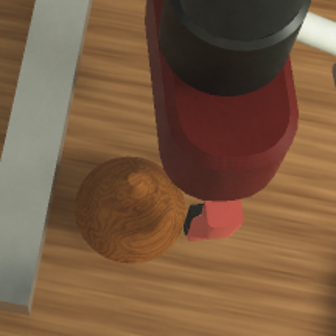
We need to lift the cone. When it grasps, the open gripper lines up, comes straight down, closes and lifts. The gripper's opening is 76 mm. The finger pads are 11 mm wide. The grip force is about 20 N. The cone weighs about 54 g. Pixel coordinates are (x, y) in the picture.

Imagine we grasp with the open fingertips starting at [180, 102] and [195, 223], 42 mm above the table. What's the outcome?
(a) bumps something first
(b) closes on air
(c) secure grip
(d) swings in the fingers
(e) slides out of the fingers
b
